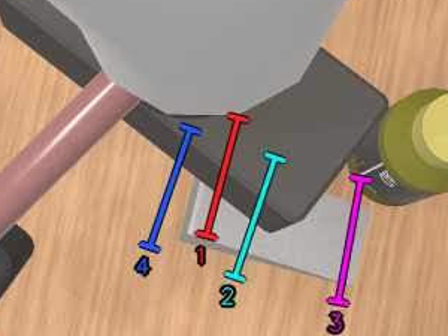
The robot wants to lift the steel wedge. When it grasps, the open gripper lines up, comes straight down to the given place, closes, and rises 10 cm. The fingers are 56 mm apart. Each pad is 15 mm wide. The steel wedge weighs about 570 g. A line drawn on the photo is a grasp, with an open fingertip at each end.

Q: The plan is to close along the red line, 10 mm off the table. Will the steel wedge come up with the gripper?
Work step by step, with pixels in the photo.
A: Open fingertips: (206, 235) and (238, 117)
Way in: a finger hits the steel wedge at (194, 236).
Answer: No.
